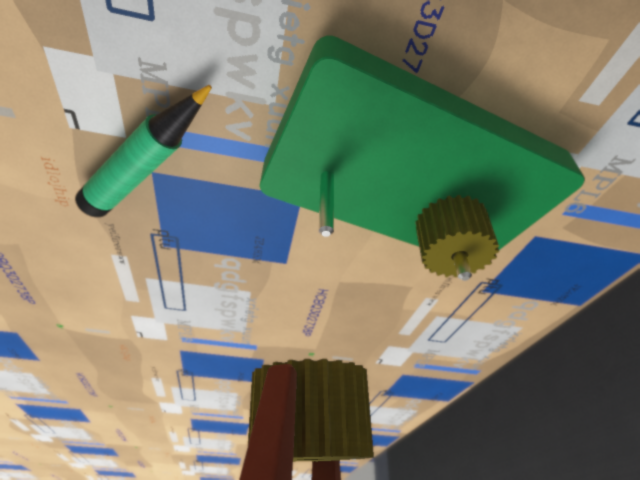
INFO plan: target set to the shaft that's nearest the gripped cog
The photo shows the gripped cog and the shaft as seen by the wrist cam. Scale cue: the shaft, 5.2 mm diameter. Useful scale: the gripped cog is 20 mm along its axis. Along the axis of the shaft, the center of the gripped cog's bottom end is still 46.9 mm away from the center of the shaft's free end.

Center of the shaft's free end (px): (326, 233)
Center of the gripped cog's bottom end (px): (309, 373)
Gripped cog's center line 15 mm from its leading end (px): (310, 437)
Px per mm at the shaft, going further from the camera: 2.0
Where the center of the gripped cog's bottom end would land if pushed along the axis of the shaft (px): (315, 236)
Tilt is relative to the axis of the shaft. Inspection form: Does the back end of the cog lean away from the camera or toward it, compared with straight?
The back end leans 9° away from the camera.
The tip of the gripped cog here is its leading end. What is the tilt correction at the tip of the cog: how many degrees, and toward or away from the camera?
9° away from the camera
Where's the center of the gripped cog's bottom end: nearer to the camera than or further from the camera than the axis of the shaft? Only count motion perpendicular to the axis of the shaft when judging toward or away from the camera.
Further
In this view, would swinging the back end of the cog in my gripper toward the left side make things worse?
No
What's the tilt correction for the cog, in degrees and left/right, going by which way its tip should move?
3° right
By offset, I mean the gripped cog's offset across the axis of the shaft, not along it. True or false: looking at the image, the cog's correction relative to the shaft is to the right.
True
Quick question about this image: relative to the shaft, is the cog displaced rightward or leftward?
It's displaced leftward.
